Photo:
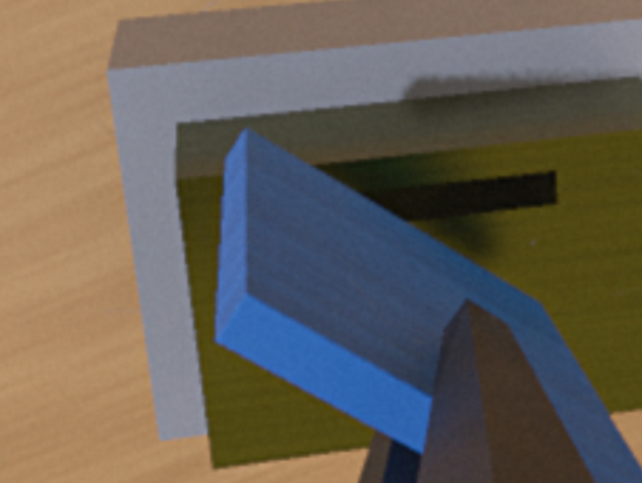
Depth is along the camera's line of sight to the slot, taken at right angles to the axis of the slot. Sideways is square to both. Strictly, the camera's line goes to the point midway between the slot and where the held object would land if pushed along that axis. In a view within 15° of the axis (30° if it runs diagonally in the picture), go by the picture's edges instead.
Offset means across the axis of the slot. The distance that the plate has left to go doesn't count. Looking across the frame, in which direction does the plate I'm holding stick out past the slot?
To the left.
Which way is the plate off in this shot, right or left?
It's off to the left.
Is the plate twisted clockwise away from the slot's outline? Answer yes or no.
Yes
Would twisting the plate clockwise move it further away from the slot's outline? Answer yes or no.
Yes
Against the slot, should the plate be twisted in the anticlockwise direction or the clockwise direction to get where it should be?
anticlockwise
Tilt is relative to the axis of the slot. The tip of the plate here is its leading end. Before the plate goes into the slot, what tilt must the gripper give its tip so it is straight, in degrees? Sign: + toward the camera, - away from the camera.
+4°
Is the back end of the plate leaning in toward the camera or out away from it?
toward
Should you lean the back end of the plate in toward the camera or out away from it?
away
